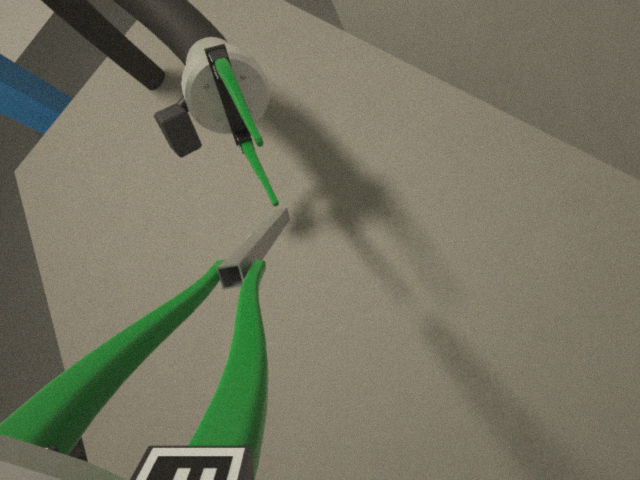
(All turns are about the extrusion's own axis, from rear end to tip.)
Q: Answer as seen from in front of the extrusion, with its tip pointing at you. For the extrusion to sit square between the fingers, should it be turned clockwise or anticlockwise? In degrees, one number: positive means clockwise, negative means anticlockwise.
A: -12
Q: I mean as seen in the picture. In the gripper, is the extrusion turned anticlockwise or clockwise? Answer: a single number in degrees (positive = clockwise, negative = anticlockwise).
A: -12
